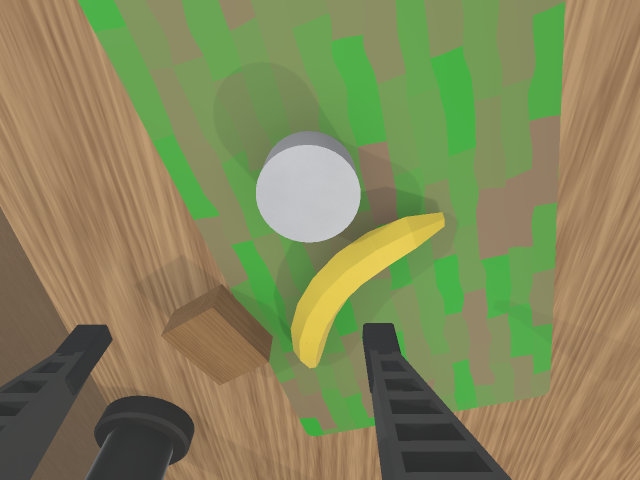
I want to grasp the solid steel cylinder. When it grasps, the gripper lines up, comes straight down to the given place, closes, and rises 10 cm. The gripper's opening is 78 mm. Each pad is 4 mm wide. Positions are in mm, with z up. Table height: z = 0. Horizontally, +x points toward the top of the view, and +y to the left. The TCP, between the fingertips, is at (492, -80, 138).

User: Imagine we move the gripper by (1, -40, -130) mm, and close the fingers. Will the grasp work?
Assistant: No.
